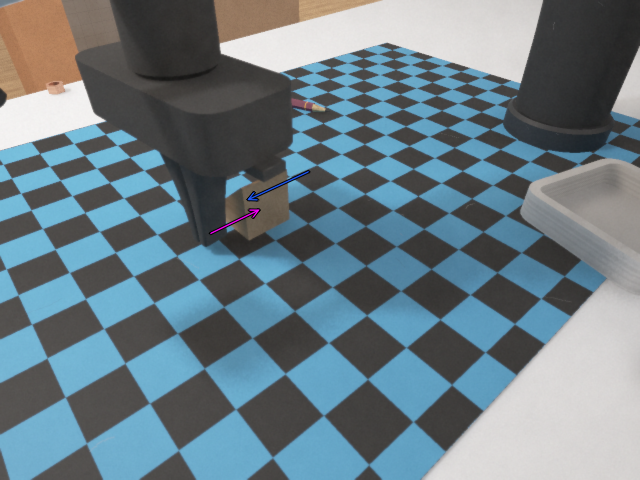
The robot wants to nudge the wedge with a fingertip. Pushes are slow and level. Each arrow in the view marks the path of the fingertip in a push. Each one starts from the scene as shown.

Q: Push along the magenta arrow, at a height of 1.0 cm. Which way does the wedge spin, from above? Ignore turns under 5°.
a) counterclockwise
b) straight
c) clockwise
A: a

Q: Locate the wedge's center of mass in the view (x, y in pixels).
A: (254, 202)

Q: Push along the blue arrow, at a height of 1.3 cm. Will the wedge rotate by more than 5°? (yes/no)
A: yes
